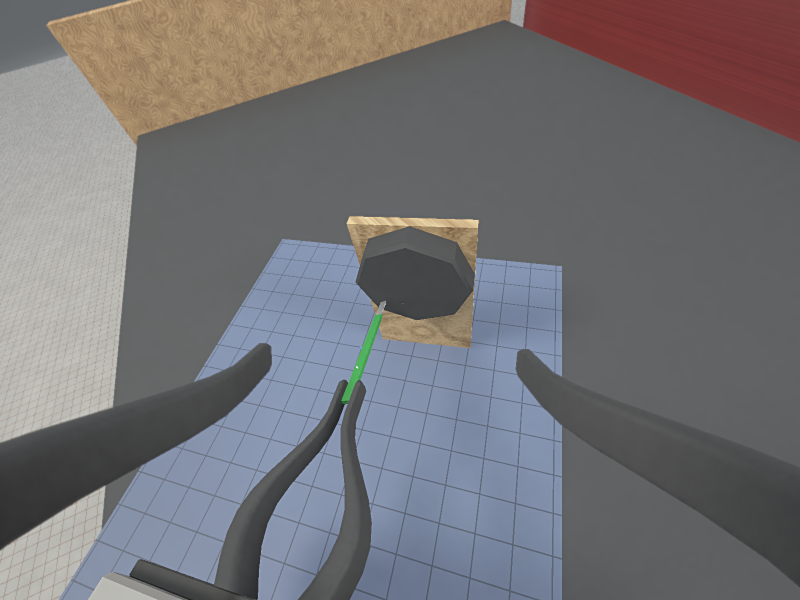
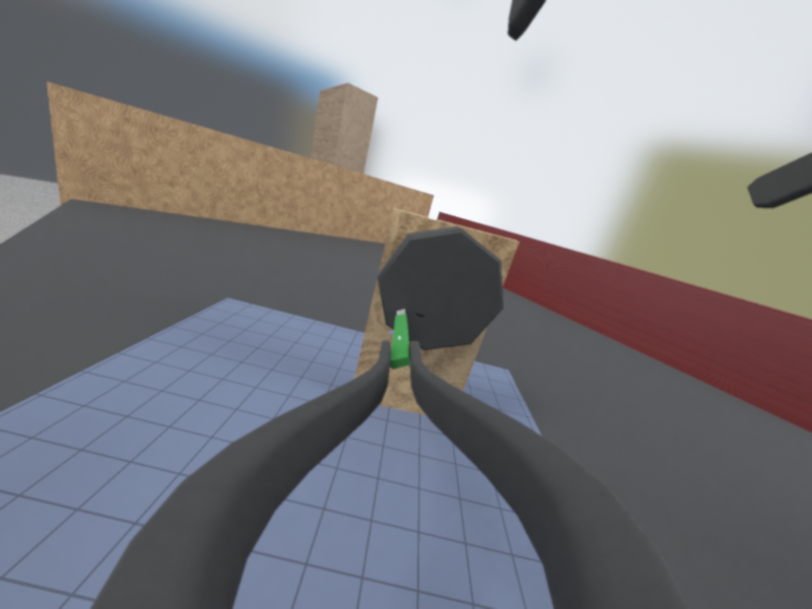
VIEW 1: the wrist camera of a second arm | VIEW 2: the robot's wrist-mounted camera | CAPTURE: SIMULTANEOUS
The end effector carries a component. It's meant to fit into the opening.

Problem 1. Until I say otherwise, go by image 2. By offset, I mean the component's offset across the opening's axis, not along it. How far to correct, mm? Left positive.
-10 mm
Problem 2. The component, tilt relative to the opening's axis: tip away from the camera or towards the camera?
away
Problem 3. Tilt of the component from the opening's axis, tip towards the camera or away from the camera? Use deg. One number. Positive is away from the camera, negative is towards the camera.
8
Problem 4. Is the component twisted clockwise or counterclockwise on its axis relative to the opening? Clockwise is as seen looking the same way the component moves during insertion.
counterclockwise
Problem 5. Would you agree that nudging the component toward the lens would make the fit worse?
Yes
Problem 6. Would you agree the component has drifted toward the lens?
Yes
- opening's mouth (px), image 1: (400, 302)
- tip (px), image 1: (383, 301)
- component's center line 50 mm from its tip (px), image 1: (358, 371)
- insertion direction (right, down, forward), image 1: [0.19, -0.80, 0.58]
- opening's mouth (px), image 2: (419, 315)
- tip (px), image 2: (401, 311)
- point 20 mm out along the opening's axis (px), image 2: (422, 331)
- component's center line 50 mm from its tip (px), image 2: (400, 343)
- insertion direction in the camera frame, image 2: [0.00, -0.33, 0.94]
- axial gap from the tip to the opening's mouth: 1 mm
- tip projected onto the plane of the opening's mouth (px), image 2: (401, 310)
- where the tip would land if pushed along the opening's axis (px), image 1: (384, 300)
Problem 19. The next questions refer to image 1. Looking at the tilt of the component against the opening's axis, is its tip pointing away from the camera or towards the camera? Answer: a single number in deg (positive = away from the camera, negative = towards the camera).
6
